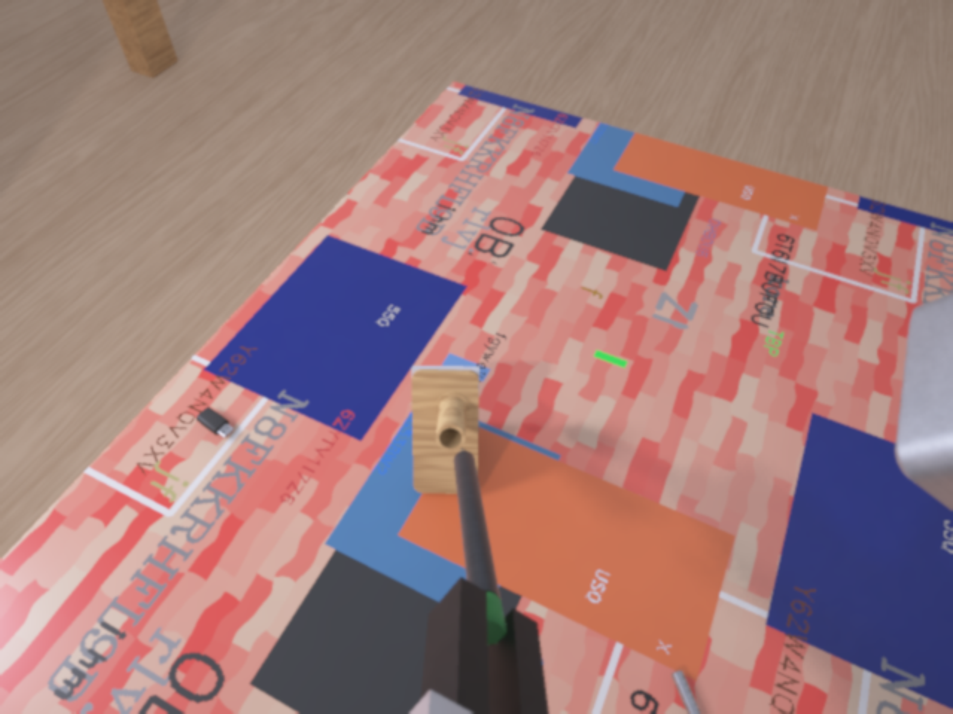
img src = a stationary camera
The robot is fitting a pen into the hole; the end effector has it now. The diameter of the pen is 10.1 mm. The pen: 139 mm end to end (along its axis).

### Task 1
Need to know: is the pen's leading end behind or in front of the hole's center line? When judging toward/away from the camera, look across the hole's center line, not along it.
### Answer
In front
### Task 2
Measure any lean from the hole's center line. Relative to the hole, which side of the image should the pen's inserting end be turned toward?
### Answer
Right
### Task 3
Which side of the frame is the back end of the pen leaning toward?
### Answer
Right
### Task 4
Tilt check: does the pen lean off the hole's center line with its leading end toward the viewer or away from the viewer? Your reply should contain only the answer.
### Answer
Away
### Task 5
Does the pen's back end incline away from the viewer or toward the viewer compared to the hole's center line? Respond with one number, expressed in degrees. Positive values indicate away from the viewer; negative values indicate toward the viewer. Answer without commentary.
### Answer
-4
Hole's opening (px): (450, 438)
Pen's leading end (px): (462, 448)
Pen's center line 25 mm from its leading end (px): (465, 470)
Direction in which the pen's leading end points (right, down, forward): [-0.08, -0.26, 0.96]
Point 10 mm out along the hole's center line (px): (449, 447)
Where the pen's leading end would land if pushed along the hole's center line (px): (462, 435)
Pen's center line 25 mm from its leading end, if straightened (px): (461, 473)
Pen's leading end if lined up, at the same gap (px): (449, 451)
